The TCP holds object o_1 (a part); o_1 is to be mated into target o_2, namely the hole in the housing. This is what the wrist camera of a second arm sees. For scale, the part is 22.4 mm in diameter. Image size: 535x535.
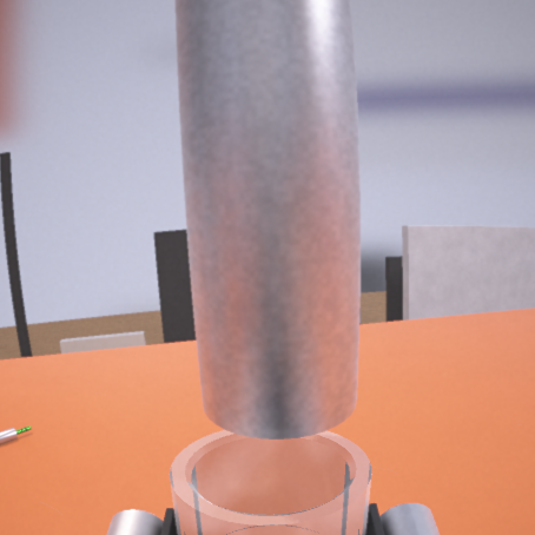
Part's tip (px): (279, 398)
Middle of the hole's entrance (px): (270, 465)
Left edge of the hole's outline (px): (191, 465)
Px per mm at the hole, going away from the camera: 3.3
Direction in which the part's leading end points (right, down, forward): [0.05, 0.94, 0.34]
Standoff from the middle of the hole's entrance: 9 mm
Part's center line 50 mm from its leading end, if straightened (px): (269, 49)
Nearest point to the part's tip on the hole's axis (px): (269, 406)
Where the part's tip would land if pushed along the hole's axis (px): (280, 455)
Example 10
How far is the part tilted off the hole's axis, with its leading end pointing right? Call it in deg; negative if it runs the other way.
1
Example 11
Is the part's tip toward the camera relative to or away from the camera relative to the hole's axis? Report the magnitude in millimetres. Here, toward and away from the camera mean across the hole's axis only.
Away, 3 mm
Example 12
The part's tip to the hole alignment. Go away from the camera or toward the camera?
Toward
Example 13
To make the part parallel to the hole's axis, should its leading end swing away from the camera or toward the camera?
Toward
